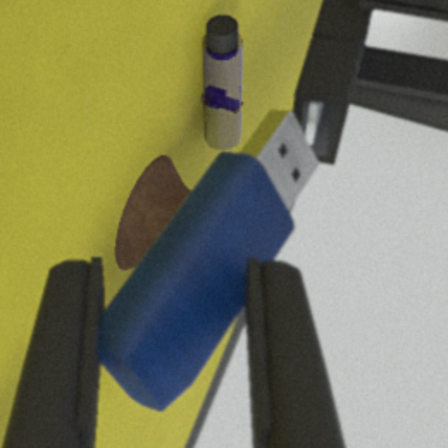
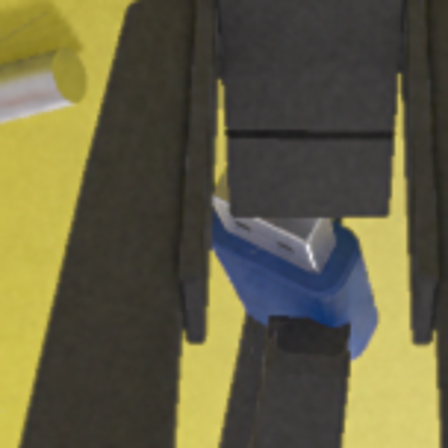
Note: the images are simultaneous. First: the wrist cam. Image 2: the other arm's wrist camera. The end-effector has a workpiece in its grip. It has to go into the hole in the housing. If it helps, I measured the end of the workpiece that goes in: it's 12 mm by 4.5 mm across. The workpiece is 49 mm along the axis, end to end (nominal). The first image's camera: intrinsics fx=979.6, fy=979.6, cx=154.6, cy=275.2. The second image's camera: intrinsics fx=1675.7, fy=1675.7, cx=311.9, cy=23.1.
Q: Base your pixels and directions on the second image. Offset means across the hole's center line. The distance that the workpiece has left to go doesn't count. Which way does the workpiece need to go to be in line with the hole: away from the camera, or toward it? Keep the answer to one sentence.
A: It needs to go toward the camera.

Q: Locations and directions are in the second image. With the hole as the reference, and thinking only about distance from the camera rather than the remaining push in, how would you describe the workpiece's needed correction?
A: Closer to the camera

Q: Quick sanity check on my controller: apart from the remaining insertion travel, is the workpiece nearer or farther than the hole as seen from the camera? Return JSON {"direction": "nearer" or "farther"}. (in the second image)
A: {"direction": "farther"}

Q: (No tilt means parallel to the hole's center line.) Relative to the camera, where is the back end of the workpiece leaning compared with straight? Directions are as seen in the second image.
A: Away from the camera

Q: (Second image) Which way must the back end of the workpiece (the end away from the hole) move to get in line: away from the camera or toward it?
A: Toward it

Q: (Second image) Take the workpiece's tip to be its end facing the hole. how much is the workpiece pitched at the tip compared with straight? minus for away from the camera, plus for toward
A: +16°

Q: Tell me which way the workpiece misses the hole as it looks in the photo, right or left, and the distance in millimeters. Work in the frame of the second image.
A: Left, 4.4 millimeters

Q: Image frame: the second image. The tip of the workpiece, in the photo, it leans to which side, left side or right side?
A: left
